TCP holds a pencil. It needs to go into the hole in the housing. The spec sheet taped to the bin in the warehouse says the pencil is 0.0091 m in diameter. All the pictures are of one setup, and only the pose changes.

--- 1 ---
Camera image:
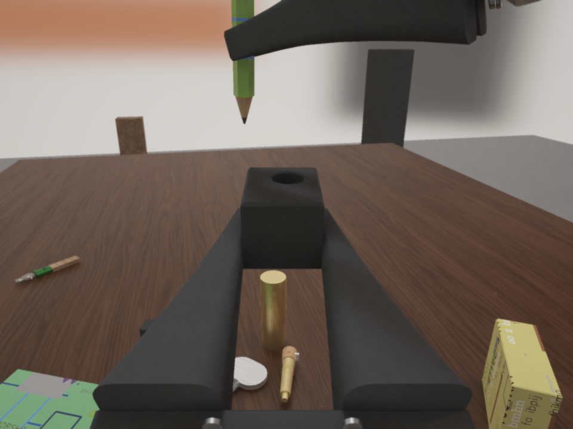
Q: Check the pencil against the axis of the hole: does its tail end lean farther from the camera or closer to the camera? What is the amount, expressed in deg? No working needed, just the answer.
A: 0°

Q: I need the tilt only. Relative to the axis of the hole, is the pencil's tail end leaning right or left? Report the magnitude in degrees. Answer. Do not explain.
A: 2° right

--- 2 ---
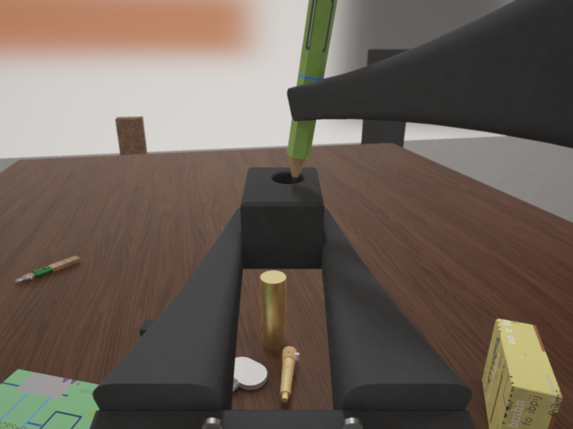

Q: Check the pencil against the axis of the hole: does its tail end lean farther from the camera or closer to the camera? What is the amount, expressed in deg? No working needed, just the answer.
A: 4° closer

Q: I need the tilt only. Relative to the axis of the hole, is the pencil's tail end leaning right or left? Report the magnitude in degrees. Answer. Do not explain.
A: 7° right

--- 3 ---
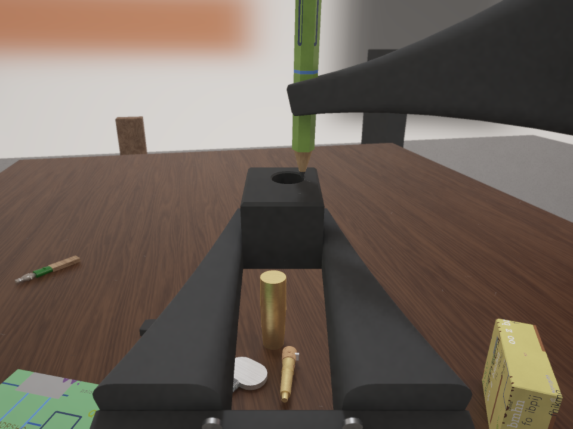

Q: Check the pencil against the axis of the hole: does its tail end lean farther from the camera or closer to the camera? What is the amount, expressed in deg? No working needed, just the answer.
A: 0°

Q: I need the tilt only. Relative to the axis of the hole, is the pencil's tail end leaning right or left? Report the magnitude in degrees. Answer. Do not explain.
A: 1° right

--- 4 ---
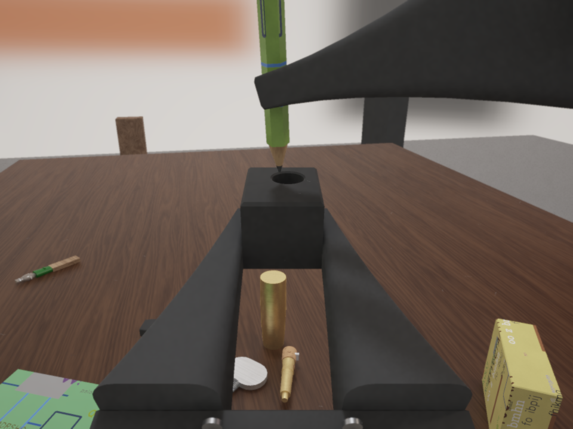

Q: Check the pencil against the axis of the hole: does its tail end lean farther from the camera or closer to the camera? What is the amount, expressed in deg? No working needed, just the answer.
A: 5° closer

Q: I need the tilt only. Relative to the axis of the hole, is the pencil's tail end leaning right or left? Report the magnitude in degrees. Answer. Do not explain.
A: 3° left

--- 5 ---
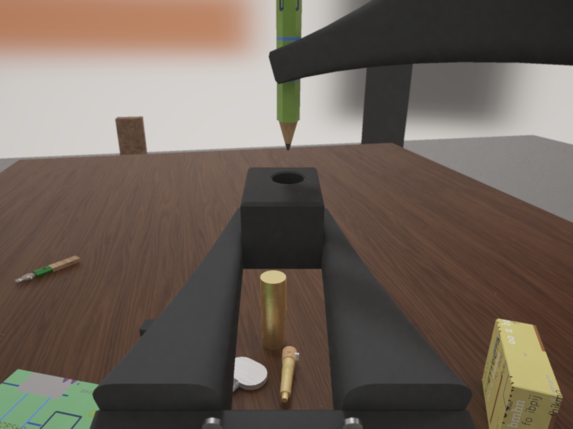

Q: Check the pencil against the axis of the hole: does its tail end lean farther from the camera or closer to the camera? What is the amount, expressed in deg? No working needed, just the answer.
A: 0°

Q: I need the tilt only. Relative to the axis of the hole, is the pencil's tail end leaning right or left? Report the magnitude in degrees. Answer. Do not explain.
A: 0°

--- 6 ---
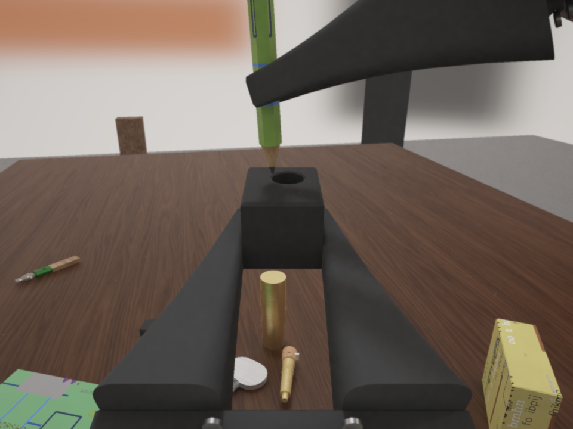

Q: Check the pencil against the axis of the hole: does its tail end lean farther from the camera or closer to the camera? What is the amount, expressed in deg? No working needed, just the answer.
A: 2° farther

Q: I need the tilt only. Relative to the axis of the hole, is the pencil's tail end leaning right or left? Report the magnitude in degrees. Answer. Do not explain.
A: 3° left

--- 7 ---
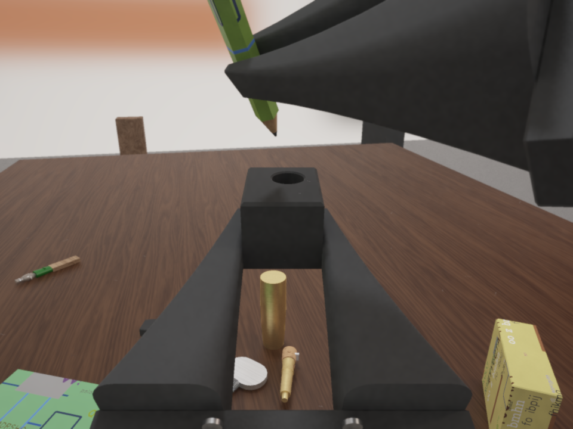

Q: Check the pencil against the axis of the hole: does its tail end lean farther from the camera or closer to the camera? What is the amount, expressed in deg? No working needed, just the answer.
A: 30° closer

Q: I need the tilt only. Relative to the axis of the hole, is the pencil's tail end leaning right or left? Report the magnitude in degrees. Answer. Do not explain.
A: 14° left

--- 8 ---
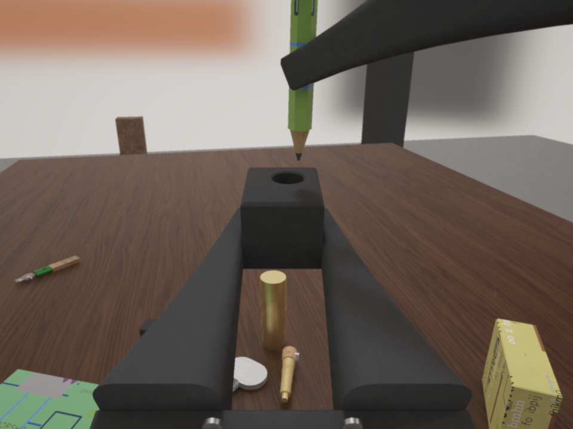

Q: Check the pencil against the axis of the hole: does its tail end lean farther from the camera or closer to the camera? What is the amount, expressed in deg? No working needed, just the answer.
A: 2° farther

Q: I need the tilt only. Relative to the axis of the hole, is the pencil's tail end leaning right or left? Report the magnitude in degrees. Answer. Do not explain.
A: 1° right
